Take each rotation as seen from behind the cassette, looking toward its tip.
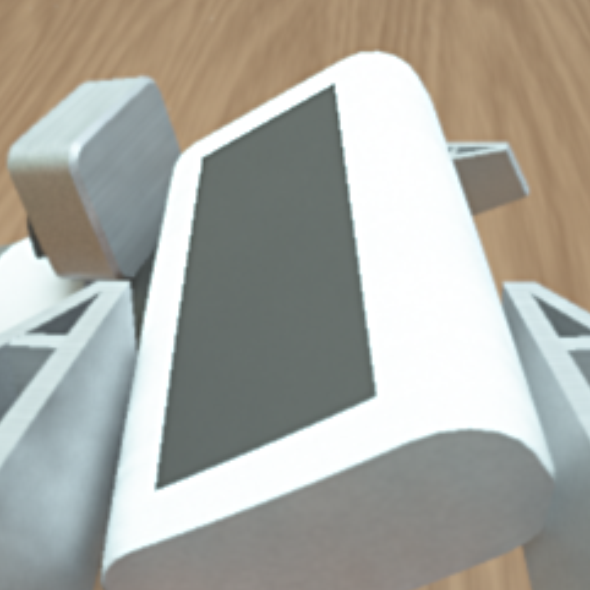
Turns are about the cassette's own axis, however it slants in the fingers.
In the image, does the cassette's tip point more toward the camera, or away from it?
away
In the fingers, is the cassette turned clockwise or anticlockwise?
anticlockwise
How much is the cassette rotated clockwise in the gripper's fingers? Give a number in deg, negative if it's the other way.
-30
